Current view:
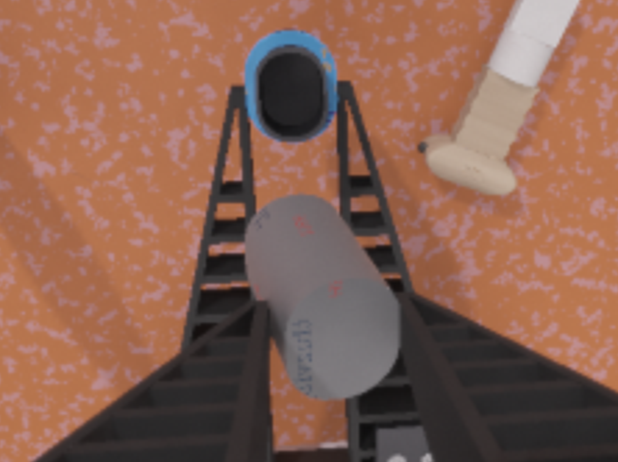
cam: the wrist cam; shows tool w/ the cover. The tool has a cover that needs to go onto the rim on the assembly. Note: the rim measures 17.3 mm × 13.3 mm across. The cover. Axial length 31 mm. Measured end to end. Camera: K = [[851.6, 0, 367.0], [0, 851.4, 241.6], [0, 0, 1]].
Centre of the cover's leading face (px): (294, 248)
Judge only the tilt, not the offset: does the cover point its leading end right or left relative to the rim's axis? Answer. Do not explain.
Left
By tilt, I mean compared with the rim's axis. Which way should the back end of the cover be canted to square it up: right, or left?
It should be canted left.
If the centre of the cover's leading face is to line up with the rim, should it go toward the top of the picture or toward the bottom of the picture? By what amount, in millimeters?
Up, 28 mm
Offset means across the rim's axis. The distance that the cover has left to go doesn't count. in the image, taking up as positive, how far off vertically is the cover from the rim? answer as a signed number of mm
-28 mm
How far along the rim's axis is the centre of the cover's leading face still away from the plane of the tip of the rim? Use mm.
Unclear from nearly end-on: about 0 to 10 mm. A side view would settle it.
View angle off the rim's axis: 4 deg
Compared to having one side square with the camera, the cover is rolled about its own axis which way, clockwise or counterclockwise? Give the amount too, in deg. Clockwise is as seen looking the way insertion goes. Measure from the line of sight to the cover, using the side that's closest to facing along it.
Clockwise, 23 deg
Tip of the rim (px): (291, 95)
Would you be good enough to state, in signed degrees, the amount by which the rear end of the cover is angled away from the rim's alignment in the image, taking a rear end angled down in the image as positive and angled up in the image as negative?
+14°
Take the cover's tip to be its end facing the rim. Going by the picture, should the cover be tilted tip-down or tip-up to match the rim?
tip-down
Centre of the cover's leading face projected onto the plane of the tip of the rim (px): (294, 243)
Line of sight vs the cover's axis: 32 deg
